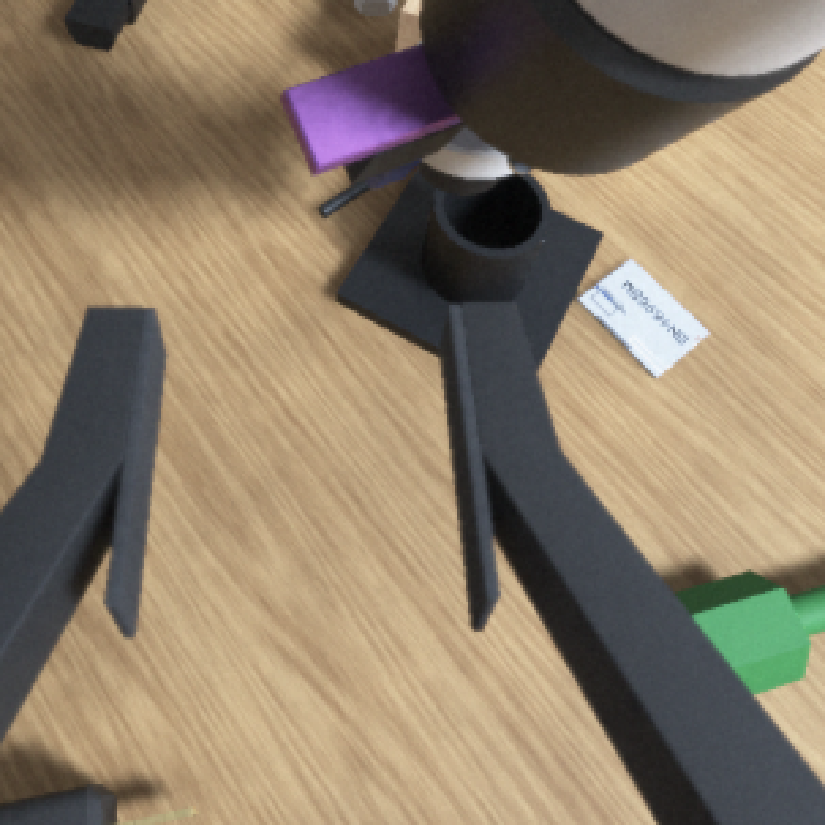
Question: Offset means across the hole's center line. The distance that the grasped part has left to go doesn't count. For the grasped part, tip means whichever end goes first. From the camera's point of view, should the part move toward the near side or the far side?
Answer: Toward the far side.
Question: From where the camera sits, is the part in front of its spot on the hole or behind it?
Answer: in front
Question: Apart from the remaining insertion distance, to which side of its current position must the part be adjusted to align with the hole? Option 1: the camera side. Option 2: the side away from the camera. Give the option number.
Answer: 2
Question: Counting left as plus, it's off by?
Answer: 12 mm
